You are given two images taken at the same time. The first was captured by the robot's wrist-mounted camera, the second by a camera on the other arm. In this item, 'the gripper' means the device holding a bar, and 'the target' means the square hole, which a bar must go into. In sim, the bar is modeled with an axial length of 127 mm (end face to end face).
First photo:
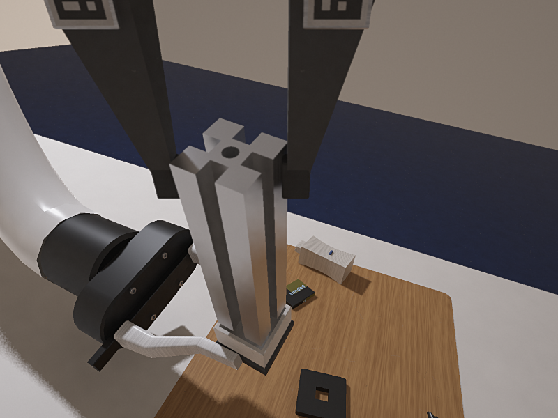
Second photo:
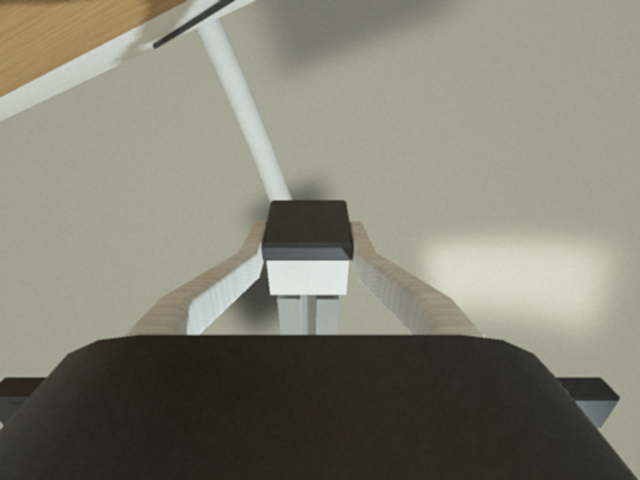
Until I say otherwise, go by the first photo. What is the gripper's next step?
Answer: It's lined up and straight, so guide it straight in.

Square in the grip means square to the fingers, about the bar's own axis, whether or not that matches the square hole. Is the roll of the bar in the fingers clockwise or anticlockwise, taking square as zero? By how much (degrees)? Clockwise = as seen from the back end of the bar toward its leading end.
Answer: 29° clockwise

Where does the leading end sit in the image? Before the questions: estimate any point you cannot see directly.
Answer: (252, 313)

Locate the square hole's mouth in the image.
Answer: (253, 316)

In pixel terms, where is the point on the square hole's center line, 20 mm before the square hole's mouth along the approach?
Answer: (251, 301)

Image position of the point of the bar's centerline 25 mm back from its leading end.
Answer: (249, 293)

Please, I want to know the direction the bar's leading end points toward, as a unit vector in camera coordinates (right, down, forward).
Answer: [0.00, 0.65, 0.76]

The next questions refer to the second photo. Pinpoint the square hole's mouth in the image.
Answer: (308, 270)

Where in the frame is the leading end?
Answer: (308, 277)

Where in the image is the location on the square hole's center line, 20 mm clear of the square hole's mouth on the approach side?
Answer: (309, 297)

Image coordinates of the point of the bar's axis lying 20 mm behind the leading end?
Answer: (308, 303)

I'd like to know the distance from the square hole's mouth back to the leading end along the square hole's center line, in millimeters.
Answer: 5.4

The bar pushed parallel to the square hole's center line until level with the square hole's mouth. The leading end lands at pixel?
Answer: (308, 270)

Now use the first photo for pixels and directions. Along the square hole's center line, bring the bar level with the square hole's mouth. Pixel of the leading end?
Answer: (253, 317)
